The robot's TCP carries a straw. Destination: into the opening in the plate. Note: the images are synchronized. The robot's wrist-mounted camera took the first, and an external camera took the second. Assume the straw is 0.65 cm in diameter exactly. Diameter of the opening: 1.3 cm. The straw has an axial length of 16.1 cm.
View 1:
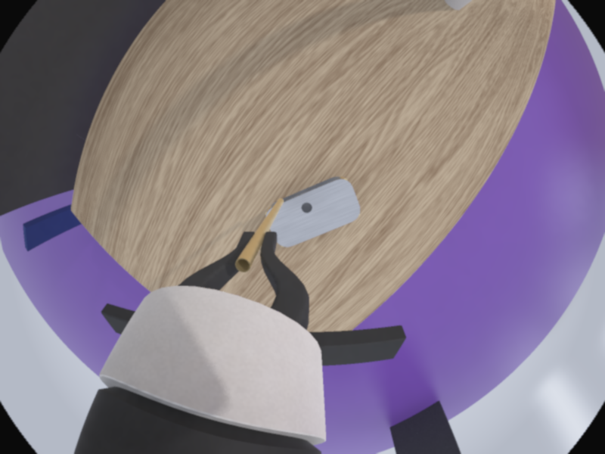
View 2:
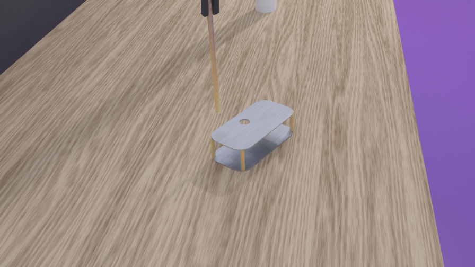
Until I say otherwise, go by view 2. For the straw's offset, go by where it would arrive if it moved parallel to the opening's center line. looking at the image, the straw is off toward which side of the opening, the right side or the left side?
the left side
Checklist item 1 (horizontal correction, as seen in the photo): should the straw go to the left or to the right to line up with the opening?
Right
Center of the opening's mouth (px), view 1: (306, 207)
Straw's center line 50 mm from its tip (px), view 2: (214, 73)
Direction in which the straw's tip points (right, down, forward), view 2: [0.06, 0.85, 0.52]
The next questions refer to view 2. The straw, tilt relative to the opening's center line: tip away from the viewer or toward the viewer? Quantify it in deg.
Toward, 3°
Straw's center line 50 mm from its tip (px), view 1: (275, 210)
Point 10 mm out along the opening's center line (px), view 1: (306, 209)
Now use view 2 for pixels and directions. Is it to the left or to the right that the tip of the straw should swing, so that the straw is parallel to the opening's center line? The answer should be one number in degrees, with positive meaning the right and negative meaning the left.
-1
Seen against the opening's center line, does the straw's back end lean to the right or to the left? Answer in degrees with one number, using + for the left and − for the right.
1
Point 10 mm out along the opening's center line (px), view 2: (244, 114)
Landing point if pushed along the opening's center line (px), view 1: (282, 198)
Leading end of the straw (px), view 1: (280, 201)
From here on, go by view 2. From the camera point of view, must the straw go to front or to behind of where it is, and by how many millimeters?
To behind, 2.0 mm
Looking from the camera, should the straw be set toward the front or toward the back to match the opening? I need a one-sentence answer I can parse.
It should be set toward the back.
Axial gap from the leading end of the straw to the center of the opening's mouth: 17.8 mm
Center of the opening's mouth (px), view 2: (244, 121)
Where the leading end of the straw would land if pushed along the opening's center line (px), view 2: (218, 123)
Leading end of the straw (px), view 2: (218, 111)
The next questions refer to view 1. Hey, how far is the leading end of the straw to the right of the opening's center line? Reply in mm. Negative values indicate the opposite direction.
-29.2
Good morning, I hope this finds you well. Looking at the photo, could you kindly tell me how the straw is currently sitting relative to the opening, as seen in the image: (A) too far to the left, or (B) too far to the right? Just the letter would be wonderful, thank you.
A
